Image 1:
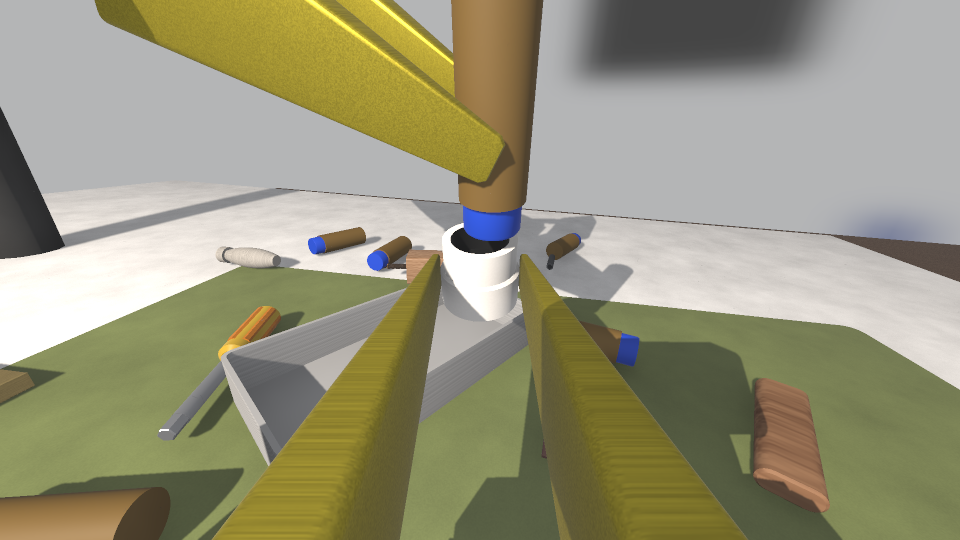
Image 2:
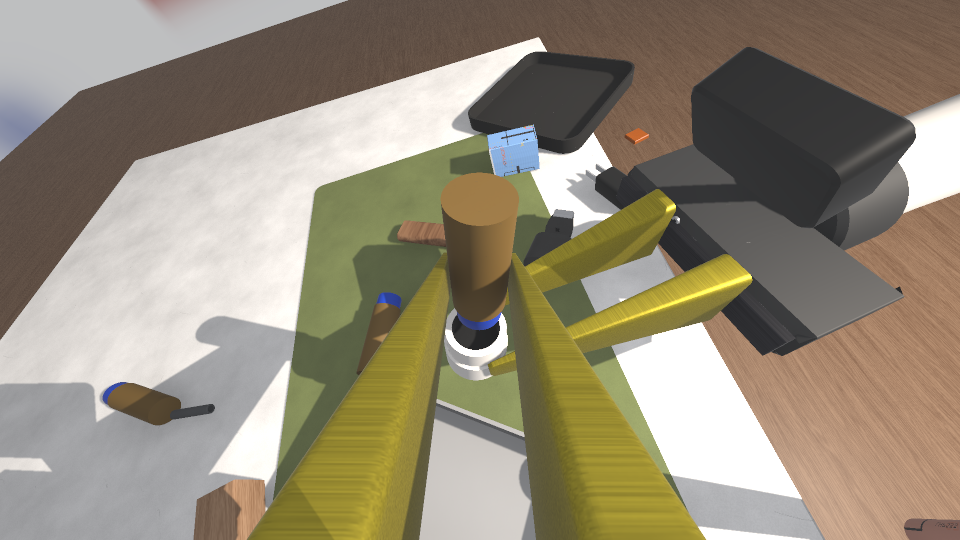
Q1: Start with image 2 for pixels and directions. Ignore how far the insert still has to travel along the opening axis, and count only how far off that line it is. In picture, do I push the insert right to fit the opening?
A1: No
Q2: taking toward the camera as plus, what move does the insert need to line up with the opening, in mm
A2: +5.3 mm
